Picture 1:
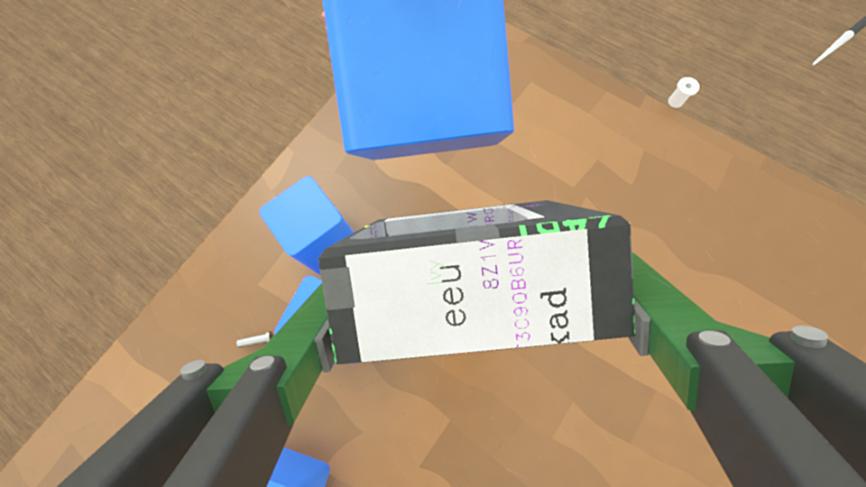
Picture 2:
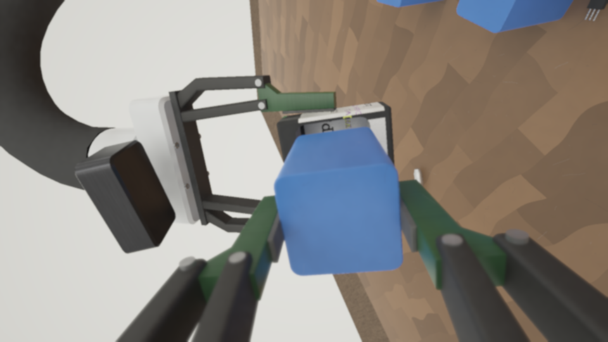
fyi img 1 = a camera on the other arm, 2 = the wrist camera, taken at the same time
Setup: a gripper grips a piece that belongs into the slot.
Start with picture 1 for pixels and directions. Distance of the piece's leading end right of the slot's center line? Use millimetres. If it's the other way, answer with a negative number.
+0.2
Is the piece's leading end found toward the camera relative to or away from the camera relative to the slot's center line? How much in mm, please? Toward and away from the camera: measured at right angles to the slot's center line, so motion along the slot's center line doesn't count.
Away, 0.5 mm
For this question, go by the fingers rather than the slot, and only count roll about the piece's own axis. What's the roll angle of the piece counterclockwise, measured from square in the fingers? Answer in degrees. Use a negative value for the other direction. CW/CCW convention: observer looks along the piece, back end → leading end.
0
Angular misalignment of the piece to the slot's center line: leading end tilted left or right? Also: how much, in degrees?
0°
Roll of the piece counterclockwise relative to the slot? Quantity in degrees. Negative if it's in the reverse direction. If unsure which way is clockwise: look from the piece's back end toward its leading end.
0
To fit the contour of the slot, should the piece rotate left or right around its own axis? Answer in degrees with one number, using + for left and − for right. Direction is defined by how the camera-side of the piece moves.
0
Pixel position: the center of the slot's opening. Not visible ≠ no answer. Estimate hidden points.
(439, 221)
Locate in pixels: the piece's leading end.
(431, 148)
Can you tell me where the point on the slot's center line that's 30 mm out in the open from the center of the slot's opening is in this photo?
(427, 117)
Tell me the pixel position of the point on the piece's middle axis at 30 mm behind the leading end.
(419, 39)
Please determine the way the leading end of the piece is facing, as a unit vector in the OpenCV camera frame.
[0.12, 0.98, 0.15]
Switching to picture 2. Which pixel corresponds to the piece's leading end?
(337, 167)
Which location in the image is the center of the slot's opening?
(335, 156)
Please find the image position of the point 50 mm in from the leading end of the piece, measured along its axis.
(339, 208)
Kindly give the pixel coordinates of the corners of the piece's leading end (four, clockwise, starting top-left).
(294, 137), (371, 126), (377, 197), (306, 204)
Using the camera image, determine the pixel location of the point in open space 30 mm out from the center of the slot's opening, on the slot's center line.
(336, 173)
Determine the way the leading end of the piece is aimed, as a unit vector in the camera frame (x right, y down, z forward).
[0.09, -0.34, 0.94]
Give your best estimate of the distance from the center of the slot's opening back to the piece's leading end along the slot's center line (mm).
21.2 mm
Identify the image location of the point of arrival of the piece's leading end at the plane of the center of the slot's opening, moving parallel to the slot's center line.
(336, 157)
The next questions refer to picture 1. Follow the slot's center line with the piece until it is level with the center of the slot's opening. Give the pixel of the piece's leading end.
(440, 220)
